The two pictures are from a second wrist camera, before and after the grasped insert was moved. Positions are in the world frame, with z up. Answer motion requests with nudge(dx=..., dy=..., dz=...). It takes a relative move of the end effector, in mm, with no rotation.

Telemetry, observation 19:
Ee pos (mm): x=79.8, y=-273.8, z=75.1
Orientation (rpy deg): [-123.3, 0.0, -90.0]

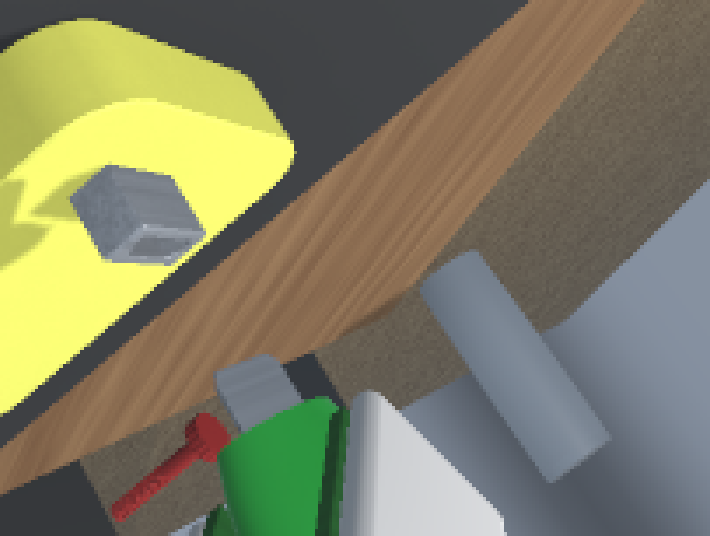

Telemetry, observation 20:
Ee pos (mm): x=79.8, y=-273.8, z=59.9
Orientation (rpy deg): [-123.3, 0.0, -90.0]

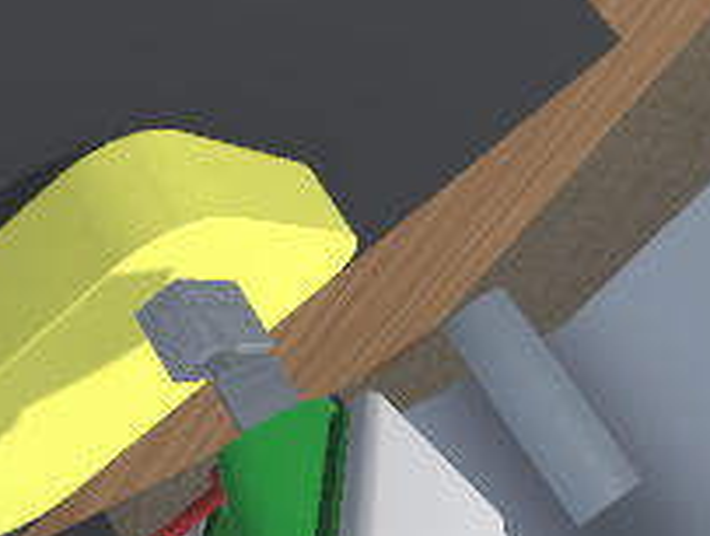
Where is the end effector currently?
x=79.8, y=-273.8, z=59.9

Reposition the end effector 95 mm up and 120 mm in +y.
nudge(dx=0.0, dy=120.0, dz=95.0)

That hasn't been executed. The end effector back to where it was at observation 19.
nudge(dx=0.0, dy=0.0, dz=15.2)
